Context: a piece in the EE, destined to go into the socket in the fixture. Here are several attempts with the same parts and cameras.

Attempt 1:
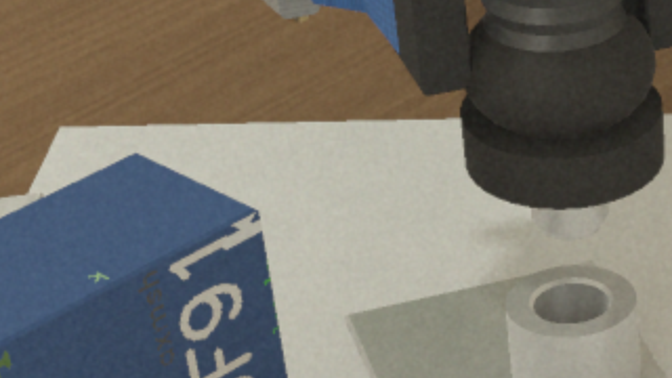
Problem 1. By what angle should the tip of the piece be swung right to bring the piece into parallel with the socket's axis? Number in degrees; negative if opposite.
0
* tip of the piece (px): x=570, y=223
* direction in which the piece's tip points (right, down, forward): [-0.01, 0.82, 0.57]

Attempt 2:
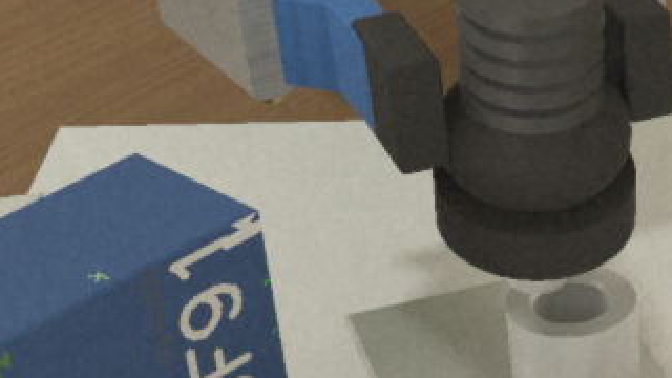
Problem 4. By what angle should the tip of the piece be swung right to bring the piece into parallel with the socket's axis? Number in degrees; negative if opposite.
3
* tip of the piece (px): x=537, y=273
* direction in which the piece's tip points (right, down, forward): [-0.08, 0.74, 0.67]

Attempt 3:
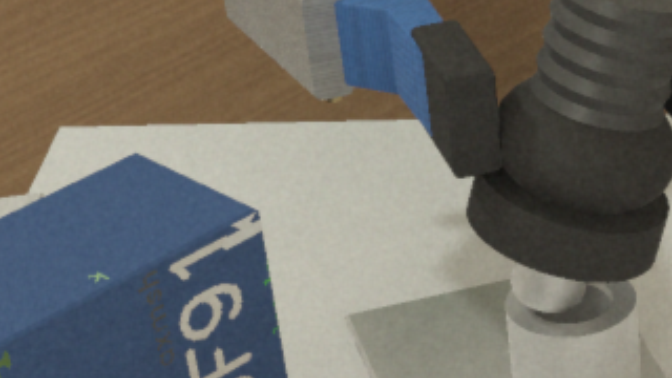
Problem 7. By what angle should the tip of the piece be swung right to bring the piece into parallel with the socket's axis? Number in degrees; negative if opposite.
17
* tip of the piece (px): x=544, y=296
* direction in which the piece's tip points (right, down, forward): [-0.30, 0.85, 0.44]

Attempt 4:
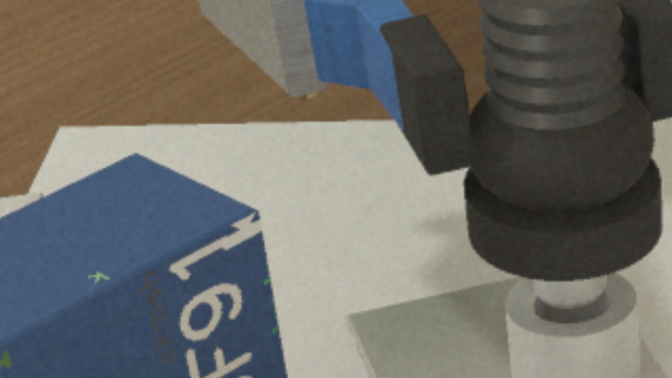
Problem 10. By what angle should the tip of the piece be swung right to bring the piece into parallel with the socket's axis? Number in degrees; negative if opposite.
0
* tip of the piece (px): x=570, y=291
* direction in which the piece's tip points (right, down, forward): [-0.02, 0.82, 0.57]

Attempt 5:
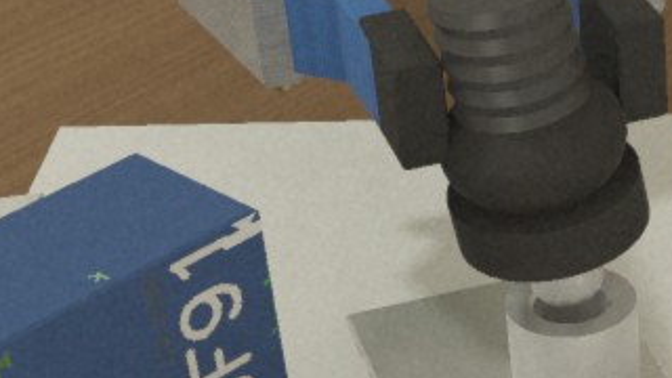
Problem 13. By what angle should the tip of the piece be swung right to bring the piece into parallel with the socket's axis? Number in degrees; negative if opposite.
-8
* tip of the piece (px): x=570, y=287
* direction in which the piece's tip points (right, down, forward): [0.12, 0.80, 0.59]

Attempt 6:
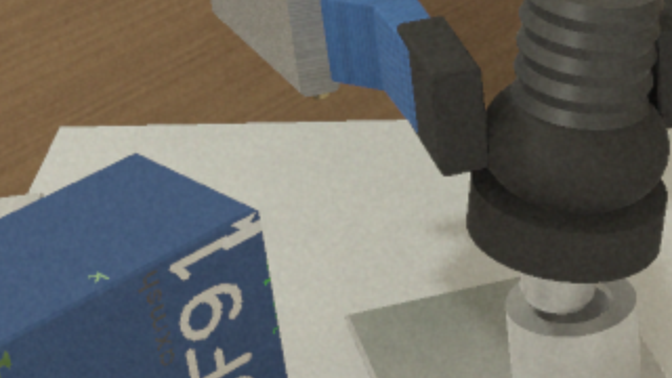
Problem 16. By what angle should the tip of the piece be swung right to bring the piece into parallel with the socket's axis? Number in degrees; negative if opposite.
10
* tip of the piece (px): x=556, y=297
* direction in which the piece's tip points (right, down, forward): [-0.18, 0.84, 0.51]

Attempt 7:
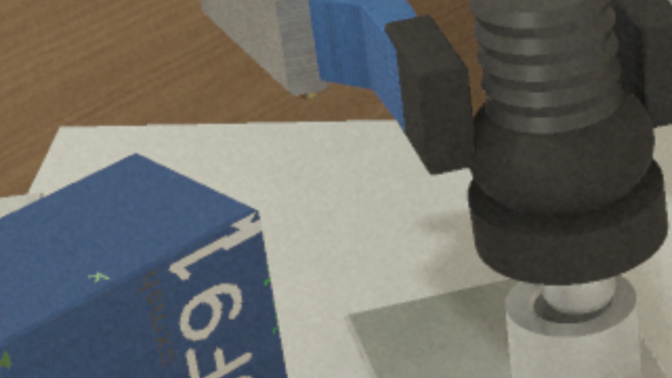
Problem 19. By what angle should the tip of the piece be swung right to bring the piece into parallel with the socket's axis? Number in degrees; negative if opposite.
-3
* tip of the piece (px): x=580, y=297
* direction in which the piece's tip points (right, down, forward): [0.04, 0.83, 0.55]

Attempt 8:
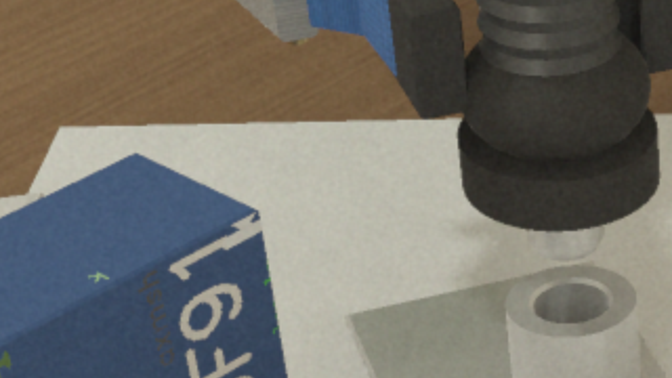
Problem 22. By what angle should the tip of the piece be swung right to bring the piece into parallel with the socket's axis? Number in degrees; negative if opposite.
0
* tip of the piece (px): x=566, y=243
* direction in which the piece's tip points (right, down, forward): [-0.01, 0.82, 0.57]
